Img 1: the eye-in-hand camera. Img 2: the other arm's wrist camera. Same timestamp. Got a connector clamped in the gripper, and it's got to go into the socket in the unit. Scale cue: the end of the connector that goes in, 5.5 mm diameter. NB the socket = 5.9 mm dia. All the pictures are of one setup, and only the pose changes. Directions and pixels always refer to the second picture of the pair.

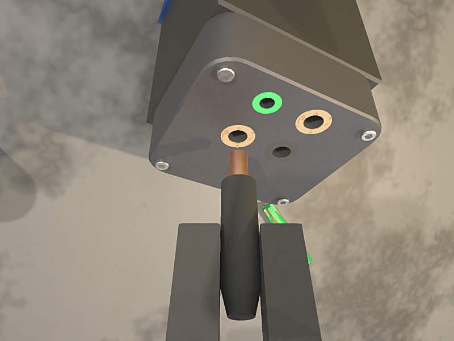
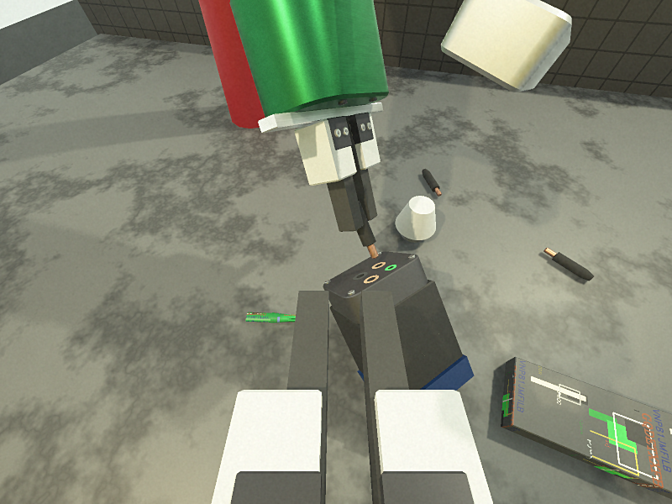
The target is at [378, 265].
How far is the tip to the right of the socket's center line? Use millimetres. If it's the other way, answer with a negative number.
0
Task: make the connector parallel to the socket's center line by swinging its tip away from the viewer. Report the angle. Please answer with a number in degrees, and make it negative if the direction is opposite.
0
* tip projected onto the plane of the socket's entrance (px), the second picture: [378, 265]
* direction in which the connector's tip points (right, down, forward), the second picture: [0.40, 0.89, 0.20]
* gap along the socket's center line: 6 mm

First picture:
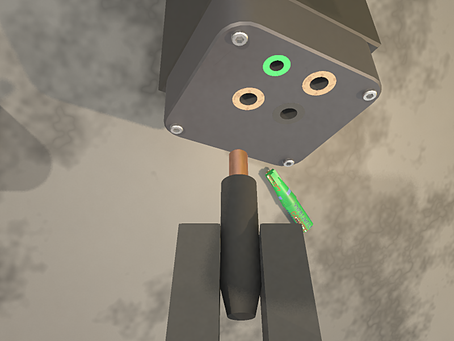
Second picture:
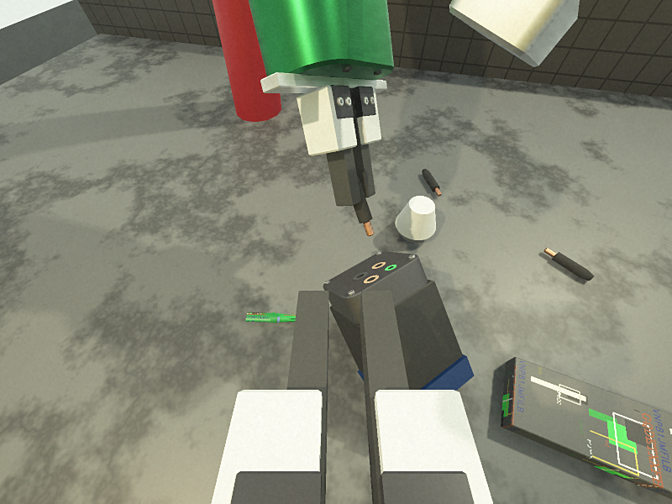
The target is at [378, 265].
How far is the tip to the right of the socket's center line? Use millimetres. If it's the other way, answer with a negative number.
+3
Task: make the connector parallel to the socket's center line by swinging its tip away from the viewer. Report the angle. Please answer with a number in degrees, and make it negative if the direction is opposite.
0
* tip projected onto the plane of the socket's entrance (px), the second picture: [382, 262]
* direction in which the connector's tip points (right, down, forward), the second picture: [0.35, 0.91, 0.22]
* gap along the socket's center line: 22 mm

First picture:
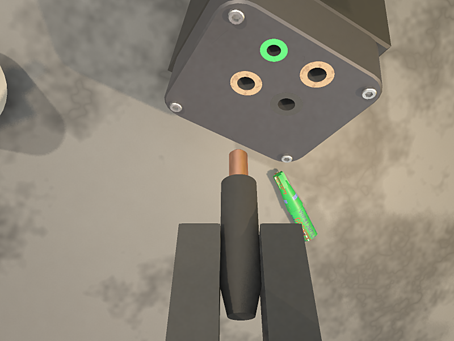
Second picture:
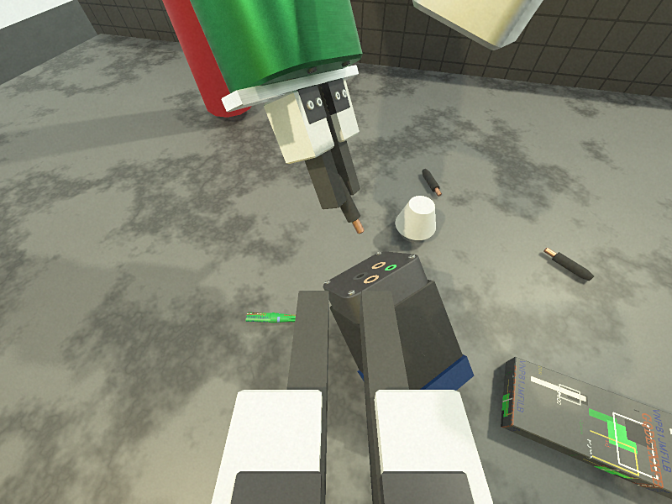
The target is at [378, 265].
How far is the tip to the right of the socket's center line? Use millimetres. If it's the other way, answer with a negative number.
-2
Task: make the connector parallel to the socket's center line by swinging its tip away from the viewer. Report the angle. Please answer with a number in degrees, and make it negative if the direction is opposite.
-7
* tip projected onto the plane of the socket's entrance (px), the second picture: [375, 266]
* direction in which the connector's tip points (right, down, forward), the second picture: [0.46, 0.83, 0.31]
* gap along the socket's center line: 27 mm

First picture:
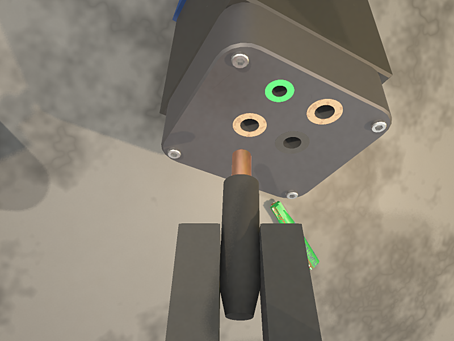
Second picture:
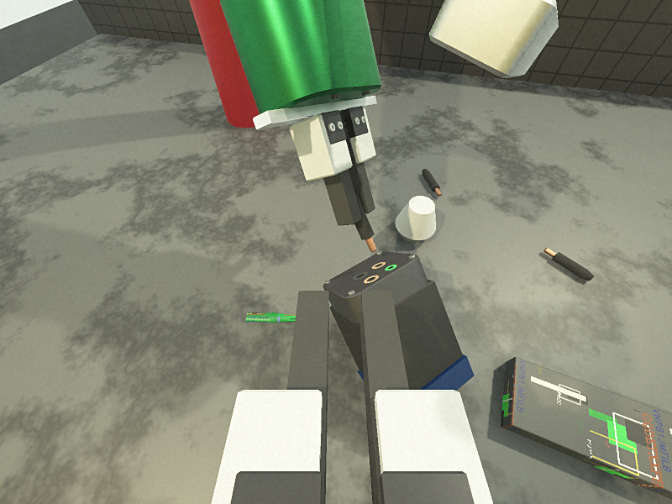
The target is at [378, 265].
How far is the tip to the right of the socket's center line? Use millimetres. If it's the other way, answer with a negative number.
+1
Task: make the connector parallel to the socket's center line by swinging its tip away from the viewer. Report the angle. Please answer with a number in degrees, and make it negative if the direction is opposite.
+1
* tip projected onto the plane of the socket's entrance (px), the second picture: [379, 264]
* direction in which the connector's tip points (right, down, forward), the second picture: [0.42, 0.89, 0.18]
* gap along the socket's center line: 11 mm

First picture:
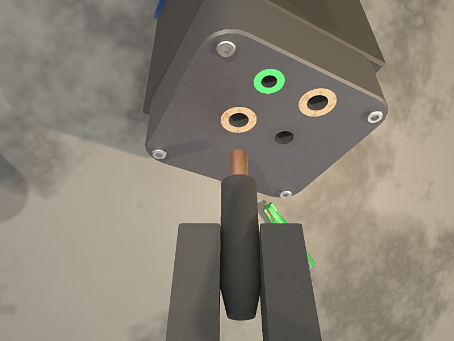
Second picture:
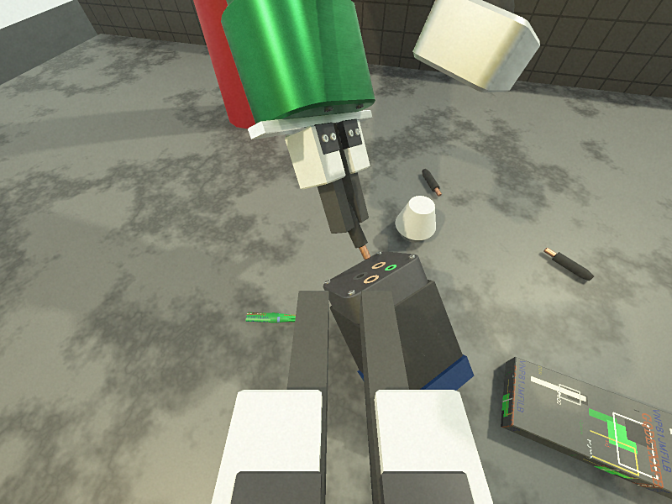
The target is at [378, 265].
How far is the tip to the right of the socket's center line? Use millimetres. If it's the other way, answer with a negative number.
-5
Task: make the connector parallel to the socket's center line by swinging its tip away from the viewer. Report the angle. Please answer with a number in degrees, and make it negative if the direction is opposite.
+2
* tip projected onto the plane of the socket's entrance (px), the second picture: [371, 266]
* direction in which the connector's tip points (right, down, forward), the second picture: [0.42, 0.89, 0.16]
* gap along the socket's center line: 7 mm

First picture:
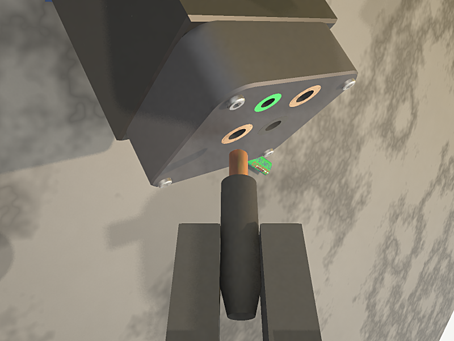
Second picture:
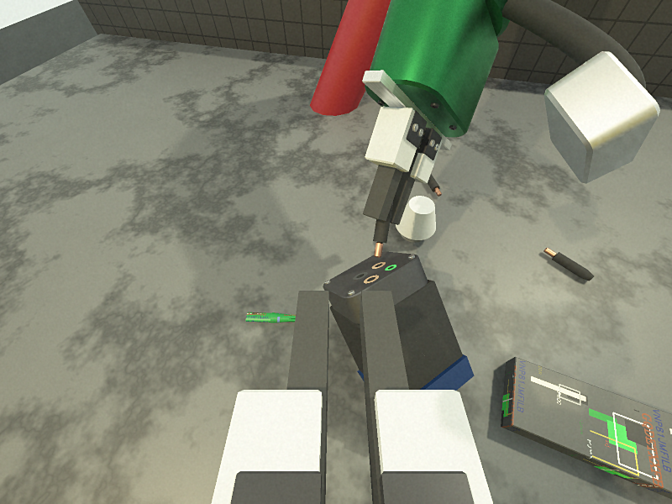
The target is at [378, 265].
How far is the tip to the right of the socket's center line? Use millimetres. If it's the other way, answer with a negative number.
+1
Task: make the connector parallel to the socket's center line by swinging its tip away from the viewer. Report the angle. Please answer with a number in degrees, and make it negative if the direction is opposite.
+12
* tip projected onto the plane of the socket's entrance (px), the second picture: [380, 263]
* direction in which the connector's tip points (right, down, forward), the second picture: [-0.15, 0.99, 0.06]
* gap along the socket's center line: 5 mm
